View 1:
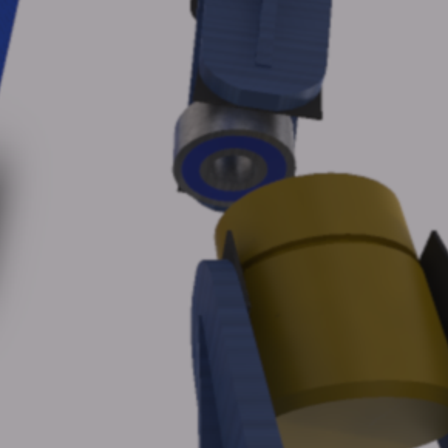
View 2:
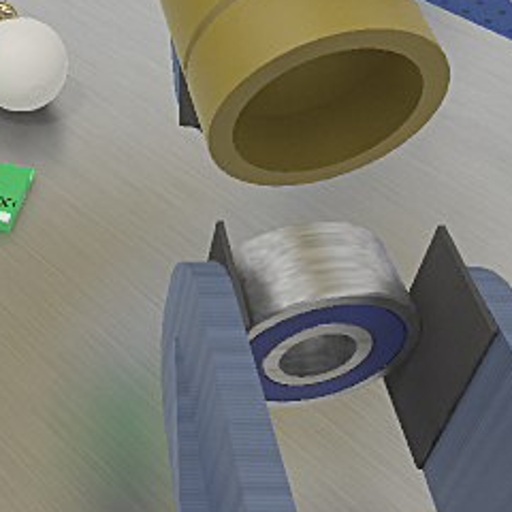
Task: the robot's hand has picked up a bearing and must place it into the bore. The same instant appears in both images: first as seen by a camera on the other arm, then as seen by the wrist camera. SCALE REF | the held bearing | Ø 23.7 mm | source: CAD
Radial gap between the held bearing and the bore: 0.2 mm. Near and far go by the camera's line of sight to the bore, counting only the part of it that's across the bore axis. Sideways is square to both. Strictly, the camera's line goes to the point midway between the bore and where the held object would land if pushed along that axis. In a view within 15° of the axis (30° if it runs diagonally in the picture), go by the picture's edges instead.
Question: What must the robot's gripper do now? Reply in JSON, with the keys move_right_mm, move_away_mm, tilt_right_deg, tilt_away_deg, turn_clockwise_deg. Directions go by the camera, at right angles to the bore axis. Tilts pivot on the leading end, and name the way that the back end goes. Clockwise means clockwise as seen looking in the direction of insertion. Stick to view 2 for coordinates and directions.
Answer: {"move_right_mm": 11.5, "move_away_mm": -3.0, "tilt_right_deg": -2, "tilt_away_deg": 6, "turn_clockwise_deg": 0}
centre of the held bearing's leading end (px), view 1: [233, 170]
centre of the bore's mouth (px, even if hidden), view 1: [305, 228]
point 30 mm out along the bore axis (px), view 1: [275, 100]
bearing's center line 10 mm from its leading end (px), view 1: [232, 133]
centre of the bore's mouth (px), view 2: [326, 115]
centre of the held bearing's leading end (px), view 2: [289, 285]
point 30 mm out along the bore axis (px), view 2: [415, 322]
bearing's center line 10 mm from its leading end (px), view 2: [317, 354]
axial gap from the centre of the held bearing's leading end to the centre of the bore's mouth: 20 mm
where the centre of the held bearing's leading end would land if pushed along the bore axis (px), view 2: [244, 159]
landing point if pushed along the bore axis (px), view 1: [247, 255]
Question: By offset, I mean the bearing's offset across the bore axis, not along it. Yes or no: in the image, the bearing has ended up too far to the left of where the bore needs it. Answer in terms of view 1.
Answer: Yes
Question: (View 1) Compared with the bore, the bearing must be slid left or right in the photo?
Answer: Right
